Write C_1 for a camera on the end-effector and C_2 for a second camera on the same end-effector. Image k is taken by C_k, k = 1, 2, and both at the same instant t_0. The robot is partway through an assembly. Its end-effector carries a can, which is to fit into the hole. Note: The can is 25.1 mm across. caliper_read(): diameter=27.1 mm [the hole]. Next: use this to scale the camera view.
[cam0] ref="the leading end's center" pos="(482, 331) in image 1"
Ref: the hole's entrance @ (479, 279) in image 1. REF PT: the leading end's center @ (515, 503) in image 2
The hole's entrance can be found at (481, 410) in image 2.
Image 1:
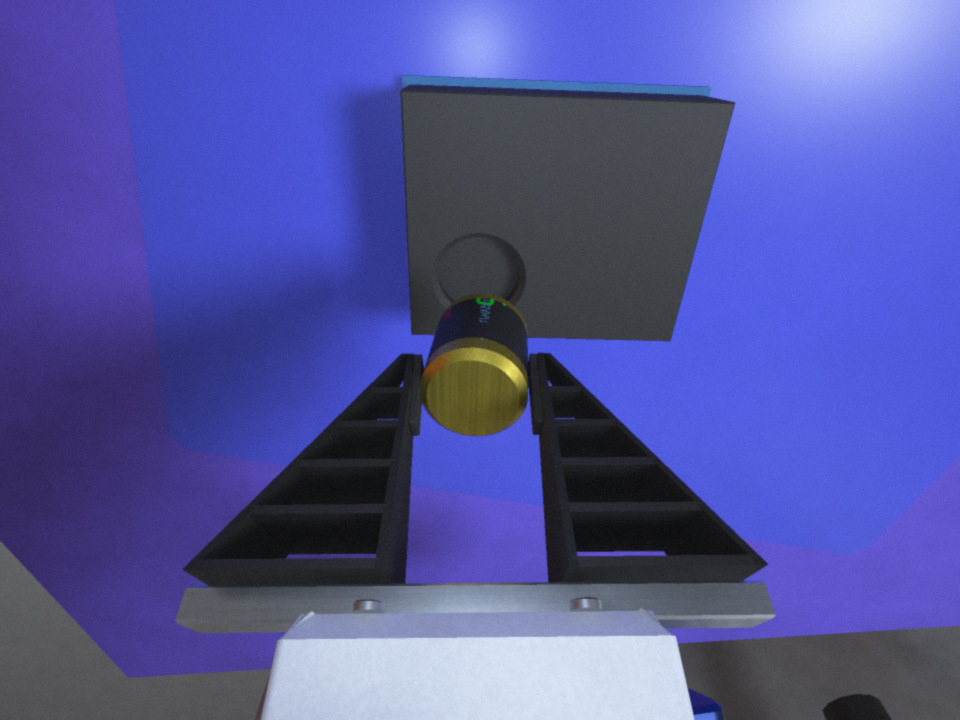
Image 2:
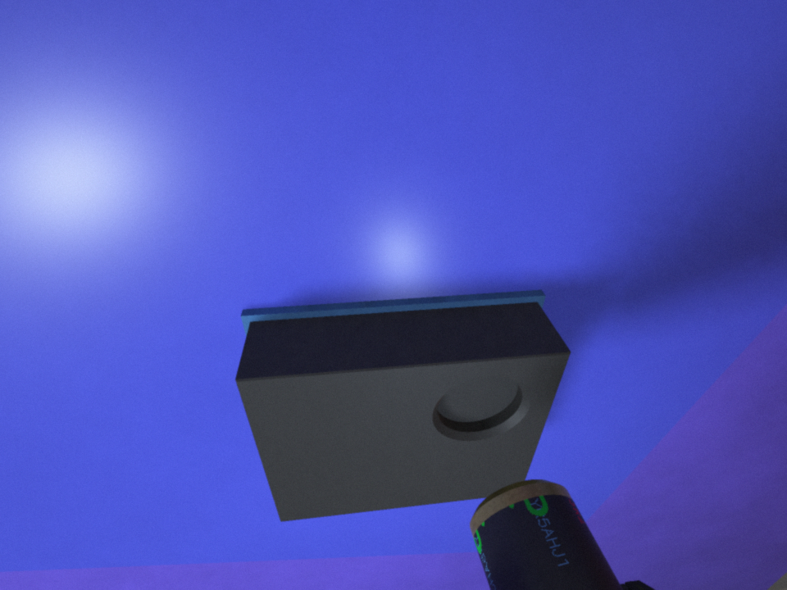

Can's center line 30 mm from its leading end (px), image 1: (473, 393)
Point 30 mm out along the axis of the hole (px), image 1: (479, 321)
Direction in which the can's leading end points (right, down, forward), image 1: [0.07, -0.52, 0.85]
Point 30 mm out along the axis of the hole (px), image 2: (517, 508)
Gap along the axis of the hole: 30 mm
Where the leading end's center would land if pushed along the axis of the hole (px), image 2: (480, 404)
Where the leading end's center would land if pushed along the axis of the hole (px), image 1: (481, 287)
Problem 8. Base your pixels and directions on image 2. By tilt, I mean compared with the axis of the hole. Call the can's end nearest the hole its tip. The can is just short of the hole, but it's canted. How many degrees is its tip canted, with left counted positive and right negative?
+4°
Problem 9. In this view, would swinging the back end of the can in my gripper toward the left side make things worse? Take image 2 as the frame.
No
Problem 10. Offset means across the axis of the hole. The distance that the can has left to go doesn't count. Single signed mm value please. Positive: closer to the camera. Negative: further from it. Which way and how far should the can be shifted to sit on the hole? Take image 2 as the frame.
-3
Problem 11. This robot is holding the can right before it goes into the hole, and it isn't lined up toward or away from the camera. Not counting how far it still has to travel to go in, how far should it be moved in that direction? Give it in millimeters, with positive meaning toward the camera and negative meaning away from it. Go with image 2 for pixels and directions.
-3 mm
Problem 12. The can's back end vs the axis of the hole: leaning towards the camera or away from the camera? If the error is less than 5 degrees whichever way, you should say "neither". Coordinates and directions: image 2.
neither
